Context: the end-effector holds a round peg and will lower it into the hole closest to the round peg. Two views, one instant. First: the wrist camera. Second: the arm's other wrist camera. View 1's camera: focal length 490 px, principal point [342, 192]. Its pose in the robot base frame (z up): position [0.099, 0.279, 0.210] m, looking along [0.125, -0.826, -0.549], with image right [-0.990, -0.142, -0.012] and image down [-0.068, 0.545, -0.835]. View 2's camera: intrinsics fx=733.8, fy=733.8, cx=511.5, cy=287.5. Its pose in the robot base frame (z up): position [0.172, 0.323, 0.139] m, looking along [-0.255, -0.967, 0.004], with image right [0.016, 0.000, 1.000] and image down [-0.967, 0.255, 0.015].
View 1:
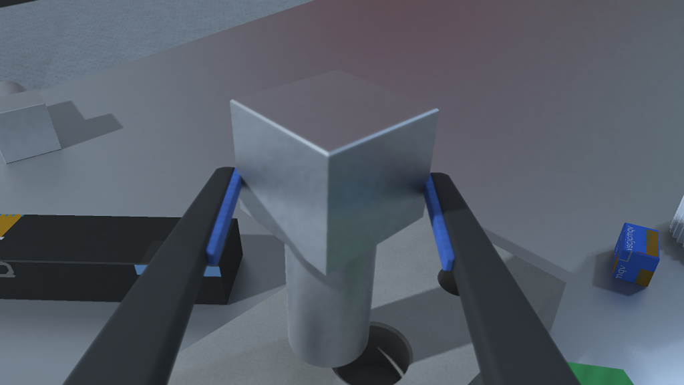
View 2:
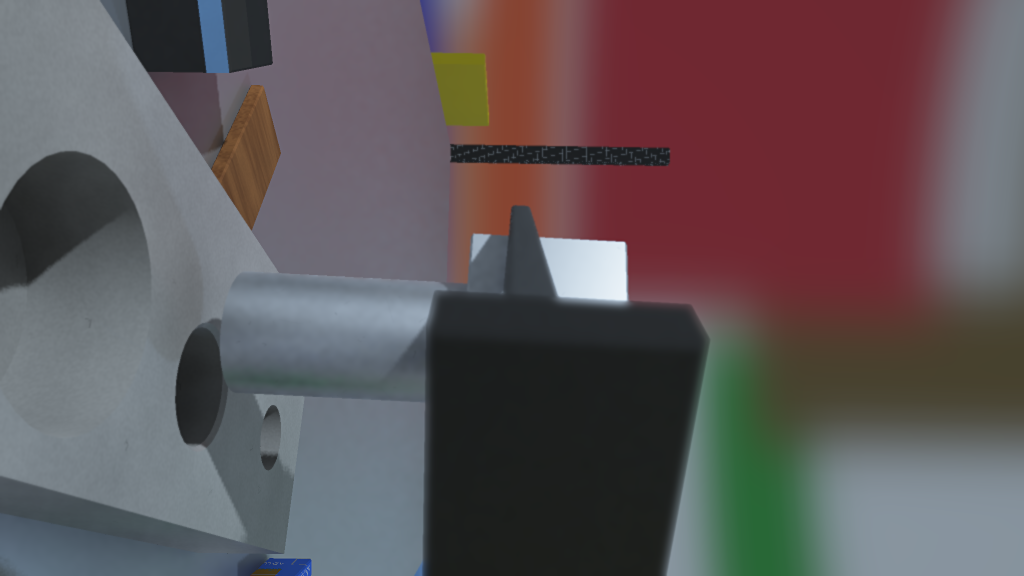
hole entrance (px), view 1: [370, 353]
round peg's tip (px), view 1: [328, 334]
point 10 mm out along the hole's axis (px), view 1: [371, 333]
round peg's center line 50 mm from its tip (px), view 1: [331, 211]
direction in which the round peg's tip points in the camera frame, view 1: [-0.03, 0.84, 0.55]
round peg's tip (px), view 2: [242, 331]
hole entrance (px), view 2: [204, 386]
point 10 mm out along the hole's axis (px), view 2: [248, 387]
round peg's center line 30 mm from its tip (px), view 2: [379, 339]
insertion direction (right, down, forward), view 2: [-1.00, -0.02, 0.00]
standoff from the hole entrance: 10.8 mm
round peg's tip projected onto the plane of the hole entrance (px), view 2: [193, 331]
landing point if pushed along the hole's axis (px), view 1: [329, 355]
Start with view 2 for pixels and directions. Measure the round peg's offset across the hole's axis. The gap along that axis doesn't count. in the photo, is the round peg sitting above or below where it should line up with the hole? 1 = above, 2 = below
1
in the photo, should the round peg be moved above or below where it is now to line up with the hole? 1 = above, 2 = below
2
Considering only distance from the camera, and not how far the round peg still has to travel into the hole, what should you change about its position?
Move it farther from the camera
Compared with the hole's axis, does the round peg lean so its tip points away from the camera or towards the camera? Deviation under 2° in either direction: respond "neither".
neither
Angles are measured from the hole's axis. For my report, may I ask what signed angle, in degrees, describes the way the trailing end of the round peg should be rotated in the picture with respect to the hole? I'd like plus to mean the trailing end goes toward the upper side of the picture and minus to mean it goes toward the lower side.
+2°
